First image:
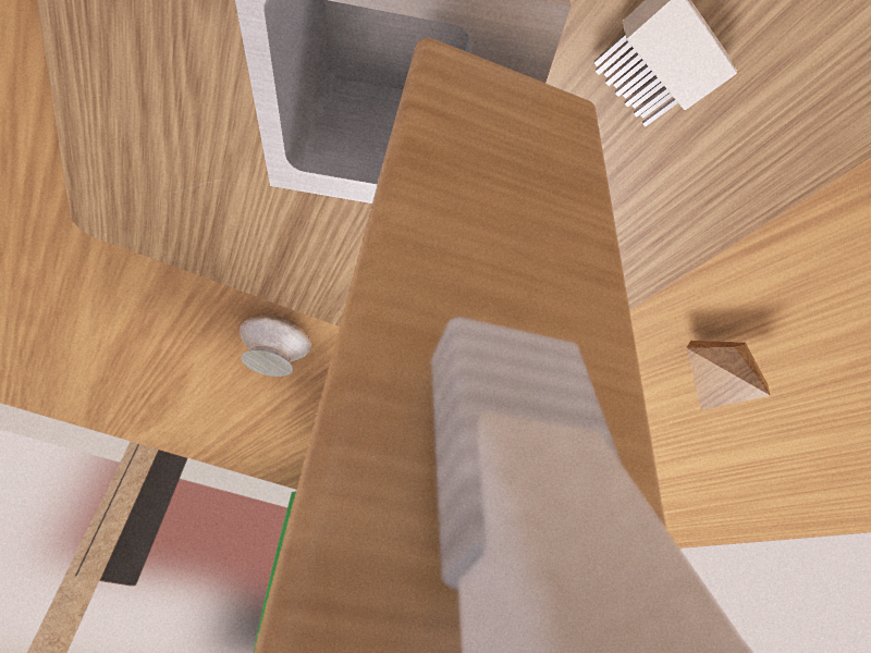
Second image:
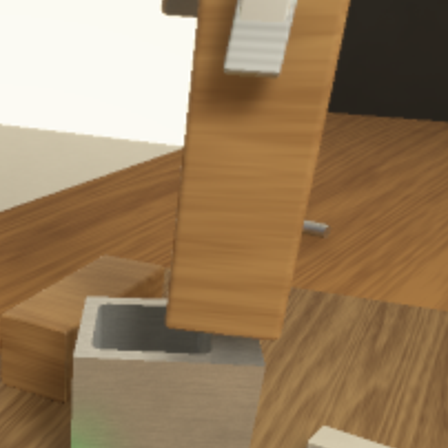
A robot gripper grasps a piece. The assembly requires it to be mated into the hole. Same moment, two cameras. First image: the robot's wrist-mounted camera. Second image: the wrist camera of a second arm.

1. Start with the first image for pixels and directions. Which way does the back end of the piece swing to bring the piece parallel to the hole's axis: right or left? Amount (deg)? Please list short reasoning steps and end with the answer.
Tip at (476, 149)
50 mm back along its center line: (461, 334)
If it were straight, that would be at (461, 334)
The difference has a component of 0.0 px left
At about 6.07 px/mm, that's 0.0 / 6.07 = 0.0 mm
Its back end leans asin(0.0 / 50) = 0° that way
Answer: 0°
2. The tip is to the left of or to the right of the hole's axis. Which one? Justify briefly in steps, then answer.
Tip at (476, 149), hole at (367, 109)
Gap along the axis ≈ 6.6 mm
Pushed straight in, it lands at (478, 132)
Its miss has a component of 113.0 px right
Scale that way ≈ 4.41 px/mm
Offset = 113.0 / 4.41 = 25.6 mm
Answer: Right
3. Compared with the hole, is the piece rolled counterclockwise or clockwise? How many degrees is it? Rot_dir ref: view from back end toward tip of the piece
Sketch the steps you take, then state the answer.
Across its tip, its midline runs from (398, 121) to (549, 175)
Matched to the hole, that would run from (396, 134) to (555, 163)
So it's rolled about 10° clockwise
Answer: Clockwise, 10°
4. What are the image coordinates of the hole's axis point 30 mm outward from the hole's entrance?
(339, 196)
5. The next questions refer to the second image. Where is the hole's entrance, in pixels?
(151, 327)
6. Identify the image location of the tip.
(226, 313)
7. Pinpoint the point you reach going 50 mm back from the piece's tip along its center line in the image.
(249, 166)
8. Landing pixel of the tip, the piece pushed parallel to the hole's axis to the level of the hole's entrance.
(223, 330)
